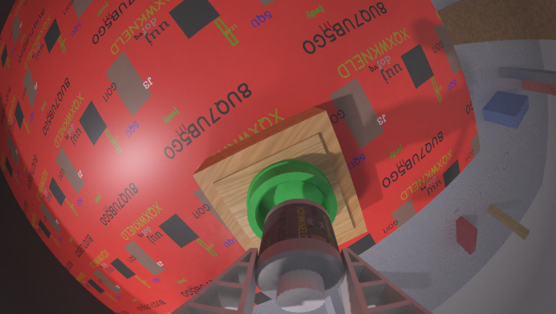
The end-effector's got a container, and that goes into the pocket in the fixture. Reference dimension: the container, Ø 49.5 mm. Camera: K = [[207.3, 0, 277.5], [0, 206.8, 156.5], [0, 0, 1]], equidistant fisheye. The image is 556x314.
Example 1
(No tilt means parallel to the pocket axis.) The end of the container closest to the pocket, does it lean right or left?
It leans right.
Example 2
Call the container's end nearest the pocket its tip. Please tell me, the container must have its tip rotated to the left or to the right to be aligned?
To the left.
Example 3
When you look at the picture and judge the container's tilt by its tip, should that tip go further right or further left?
The tip should go further left.
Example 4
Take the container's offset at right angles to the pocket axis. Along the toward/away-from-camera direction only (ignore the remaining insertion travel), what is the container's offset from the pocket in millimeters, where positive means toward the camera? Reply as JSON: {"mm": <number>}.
{"mm": 3}
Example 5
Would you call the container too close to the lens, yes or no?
Yes
